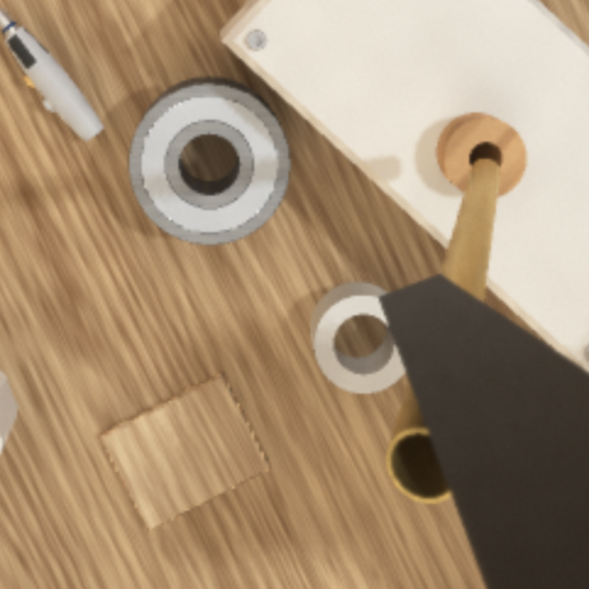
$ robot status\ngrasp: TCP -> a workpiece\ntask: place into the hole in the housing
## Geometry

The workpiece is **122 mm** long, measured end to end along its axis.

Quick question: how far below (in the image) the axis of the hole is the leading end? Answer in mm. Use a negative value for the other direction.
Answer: 0.2
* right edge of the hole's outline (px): [502, 158]
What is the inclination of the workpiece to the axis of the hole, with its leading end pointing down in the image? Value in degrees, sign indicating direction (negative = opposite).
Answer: 1
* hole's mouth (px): [485, 158]
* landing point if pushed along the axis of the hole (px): [467, 159]
